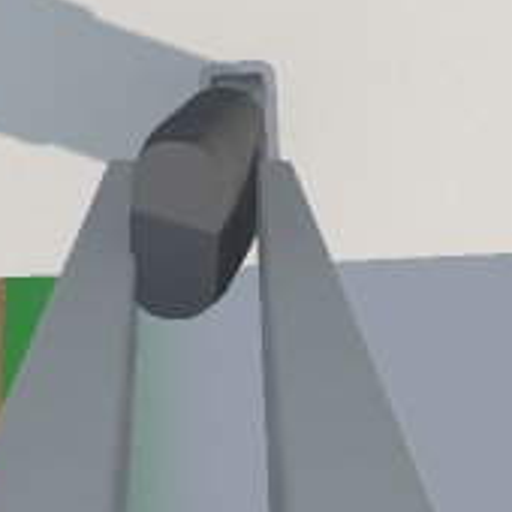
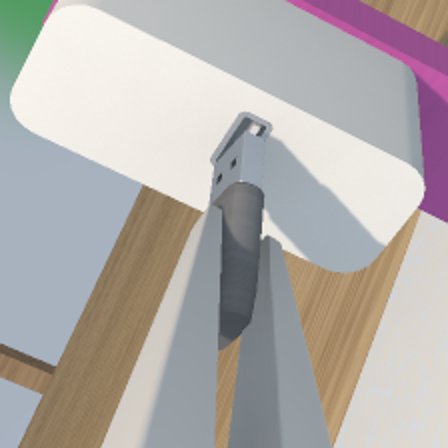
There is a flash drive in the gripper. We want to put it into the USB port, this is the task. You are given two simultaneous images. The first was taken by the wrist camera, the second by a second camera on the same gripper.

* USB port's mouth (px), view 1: (240, 137)
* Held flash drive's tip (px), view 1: (240, 147)
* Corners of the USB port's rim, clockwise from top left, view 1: (210, 74), (262, 72), (269, 198), (218, 200)
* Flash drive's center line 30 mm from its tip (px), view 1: (189, 211)
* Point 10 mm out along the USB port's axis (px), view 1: (241, 174)
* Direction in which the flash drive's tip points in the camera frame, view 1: [0.15, -0.04, 0.99]
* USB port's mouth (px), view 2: (241, 144)
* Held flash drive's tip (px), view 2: (239, 151)
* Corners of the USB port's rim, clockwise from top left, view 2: (244, 115), (267, 126), (237, 171), (215, 161)
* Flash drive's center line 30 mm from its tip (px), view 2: (224, 292)
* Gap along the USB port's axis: 3 mm
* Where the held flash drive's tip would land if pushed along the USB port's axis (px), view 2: (241, 143)
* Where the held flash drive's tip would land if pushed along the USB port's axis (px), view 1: (240, 138)

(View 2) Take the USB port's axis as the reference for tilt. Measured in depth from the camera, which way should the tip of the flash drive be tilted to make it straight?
Away from the camera

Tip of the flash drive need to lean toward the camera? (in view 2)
No

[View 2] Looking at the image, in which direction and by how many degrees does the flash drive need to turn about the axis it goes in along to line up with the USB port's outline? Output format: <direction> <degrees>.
counterclockwise 4

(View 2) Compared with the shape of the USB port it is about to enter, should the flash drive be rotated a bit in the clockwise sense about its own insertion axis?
No

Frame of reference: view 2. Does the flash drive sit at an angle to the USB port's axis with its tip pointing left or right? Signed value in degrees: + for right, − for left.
-4

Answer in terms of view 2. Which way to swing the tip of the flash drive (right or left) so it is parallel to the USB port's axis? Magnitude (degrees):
Right, 4°

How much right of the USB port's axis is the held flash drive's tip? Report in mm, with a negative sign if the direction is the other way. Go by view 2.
0

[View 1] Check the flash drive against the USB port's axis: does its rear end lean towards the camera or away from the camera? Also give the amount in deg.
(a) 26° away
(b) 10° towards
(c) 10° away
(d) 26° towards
b

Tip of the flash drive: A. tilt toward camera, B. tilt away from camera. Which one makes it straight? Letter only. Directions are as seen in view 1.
A
